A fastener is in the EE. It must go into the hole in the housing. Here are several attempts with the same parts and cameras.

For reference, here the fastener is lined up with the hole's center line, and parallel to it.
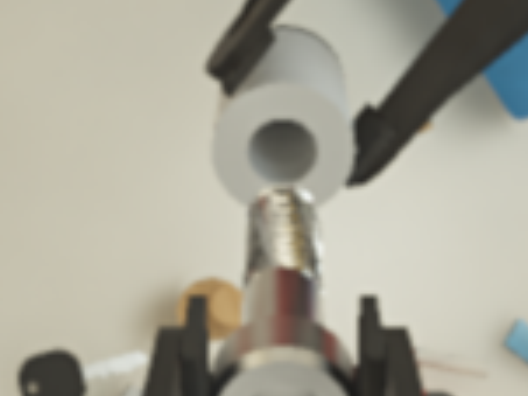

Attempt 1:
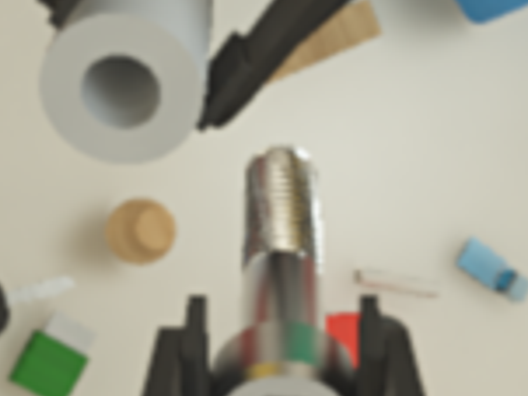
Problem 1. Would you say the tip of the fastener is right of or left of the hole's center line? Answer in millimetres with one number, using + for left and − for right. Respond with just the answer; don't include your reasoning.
-27.4
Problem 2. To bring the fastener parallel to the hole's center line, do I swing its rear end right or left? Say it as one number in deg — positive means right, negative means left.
-1
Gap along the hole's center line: 8.6 mm

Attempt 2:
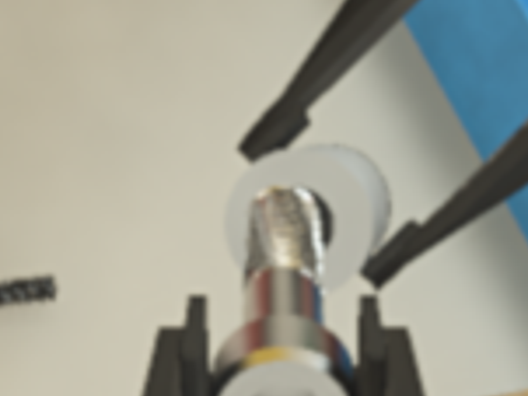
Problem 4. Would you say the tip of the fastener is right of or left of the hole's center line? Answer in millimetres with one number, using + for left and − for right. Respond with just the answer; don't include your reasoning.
0.2
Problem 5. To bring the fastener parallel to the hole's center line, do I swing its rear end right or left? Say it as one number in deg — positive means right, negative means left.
-10
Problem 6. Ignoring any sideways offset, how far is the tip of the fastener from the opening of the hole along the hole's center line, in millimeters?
Hard to tell from nearly end-on: roughly 0 to 22 mm. A side view would help.

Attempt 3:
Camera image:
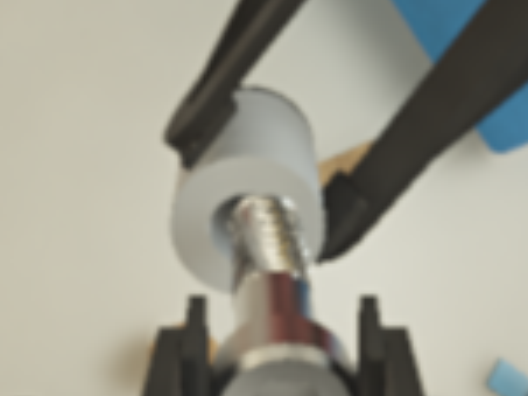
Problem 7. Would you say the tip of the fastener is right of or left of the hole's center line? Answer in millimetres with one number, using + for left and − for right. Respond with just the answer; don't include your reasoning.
-3.1
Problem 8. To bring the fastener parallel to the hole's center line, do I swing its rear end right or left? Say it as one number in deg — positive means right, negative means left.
-2
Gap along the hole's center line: 6.9 mm

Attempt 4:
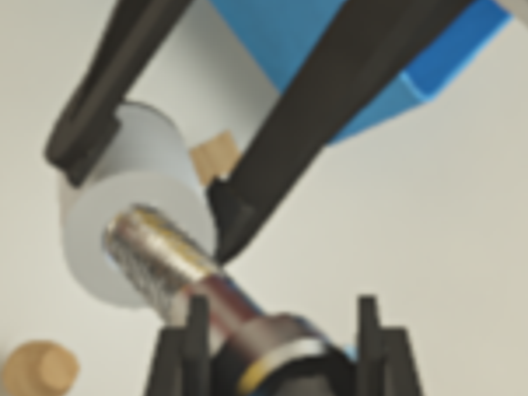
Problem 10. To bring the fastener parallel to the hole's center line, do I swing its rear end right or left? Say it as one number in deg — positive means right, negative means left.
-15
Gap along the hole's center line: 12.5 mm

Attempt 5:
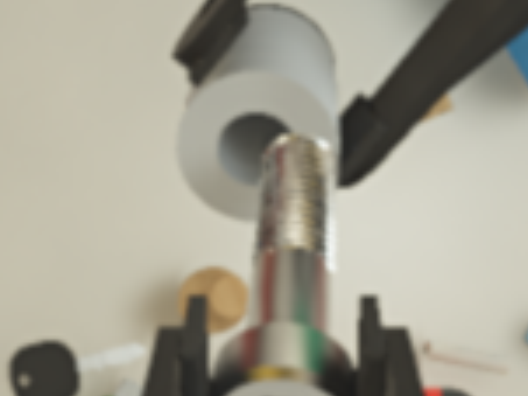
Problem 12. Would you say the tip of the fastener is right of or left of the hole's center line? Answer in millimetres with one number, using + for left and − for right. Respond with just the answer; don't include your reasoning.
-7.2
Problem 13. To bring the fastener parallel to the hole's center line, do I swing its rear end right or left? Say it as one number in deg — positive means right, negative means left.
1
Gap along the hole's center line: 4.5 mm

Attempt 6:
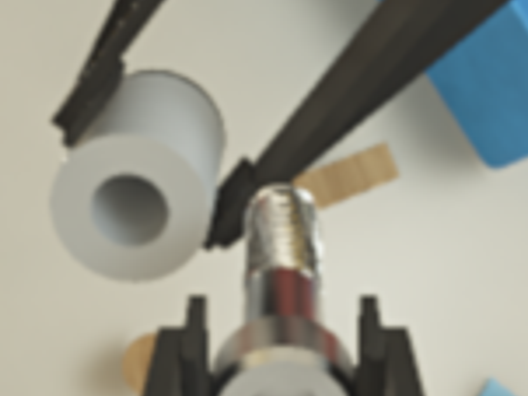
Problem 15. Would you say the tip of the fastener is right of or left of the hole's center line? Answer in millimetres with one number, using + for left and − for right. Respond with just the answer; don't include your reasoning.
-25.0
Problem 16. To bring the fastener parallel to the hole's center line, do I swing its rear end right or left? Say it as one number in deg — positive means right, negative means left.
-2
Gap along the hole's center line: 0.4 mm
